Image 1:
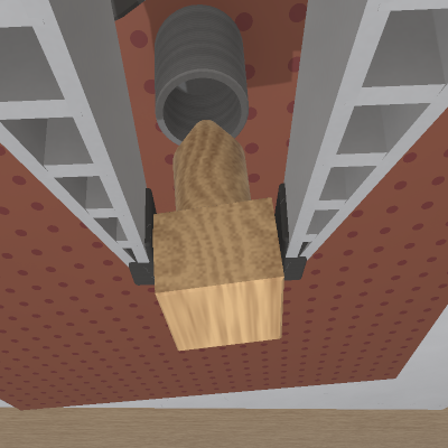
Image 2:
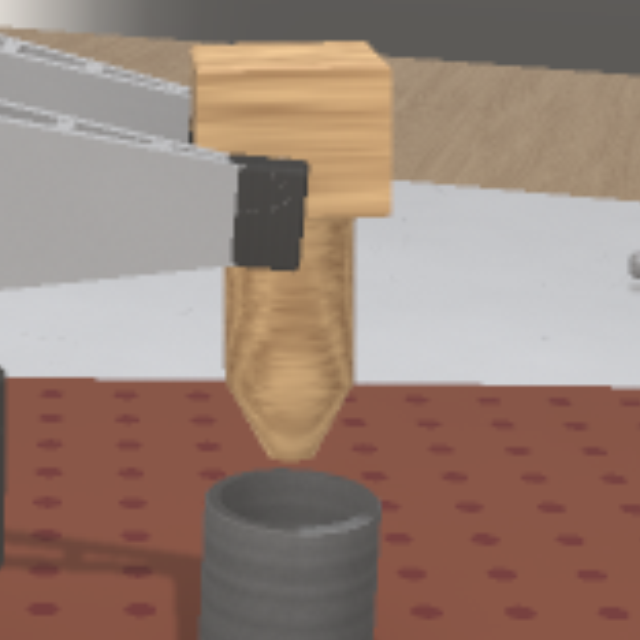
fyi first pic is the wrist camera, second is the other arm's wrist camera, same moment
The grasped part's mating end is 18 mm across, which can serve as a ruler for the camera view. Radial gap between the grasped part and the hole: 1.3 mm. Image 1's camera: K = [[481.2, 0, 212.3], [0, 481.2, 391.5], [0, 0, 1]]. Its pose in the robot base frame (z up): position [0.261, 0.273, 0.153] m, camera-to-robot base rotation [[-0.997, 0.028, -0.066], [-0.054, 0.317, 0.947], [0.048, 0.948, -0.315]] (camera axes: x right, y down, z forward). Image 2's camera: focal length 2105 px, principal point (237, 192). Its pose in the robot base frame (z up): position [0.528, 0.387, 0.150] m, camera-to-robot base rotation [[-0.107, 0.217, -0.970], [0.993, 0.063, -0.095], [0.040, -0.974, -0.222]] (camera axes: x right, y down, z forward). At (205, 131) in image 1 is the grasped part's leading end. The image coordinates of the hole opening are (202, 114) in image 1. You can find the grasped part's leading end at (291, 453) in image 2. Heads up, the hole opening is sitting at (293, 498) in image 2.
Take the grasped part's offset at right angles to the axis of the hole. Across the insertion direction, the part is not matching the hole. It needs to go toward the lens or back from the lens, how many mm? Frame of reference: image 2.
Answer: Toward the lens, 0.7 mm.
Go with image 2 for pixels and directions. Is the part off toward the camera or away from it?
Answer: away
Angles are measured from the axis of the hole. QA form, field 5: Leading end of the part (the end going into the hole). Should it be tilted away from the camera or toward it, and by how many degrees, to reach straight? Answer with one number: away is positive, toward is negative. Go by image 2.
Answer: 2°
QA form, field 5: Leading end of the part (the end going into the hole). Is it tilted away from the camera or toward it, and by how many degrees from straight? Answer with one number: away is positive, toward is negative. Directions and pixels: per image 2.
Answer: -2°
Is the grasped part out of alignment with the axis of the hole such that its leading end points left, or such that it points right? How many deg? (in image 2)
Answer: Right, 3 deg
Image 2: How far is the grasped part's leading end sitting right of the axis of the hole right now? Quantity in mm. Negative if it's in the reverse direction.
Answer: -0.6
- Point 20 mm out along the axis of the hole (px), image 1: (205, 176)
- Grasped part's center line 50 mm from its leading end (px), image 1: (222, 297)
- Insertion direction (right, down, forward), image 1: [-0.05, -0.95, 0.31]
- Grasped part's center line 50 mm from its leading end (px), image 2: (286, 95)
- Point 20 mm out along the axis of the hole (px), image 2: (299, 360)
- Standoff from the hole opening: 6.3 mm
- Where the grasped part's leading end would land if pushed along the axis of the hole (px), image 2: (289, 496)
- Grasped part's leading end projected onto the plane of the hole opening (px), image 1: (204, 112)
